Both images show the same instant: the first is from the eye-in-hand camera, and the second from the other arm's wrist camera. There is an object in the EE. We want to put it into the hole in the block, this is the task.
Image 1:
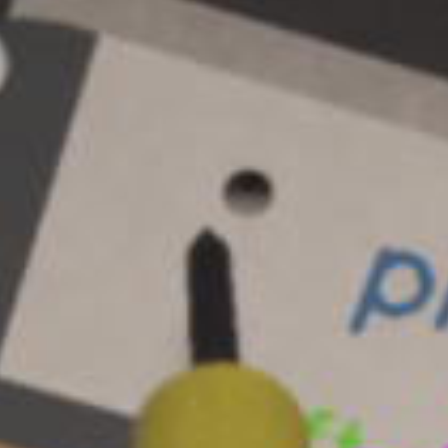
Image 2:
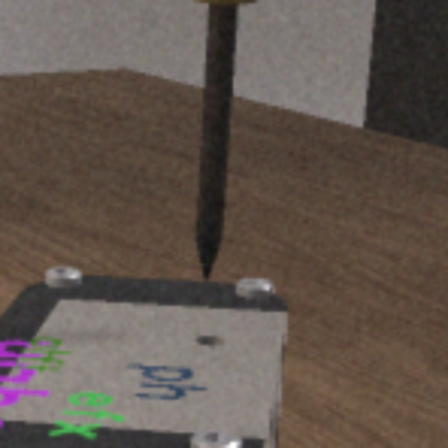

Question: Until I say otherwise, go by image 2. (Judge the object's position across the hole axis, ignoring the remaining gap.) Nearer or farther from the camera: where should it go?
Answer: nearer
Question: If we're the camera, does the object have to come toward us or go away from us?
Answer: toward us
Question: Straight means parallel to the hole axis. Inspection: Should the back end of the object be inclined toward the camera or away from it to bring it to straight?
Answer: The back end should be inclined 3° away from the camera.
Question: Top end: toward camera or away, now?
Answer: toward
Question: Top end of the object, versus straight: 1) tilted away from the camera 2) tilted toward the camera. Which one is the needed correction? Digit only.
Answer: 1
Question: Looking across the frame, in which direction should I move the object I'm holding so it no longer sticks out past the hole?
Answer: To the right.
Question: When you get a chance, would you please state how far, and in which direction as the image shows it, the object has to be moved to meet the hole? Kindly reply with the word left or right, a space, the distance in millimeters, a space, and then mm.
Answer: right 1.0 mm
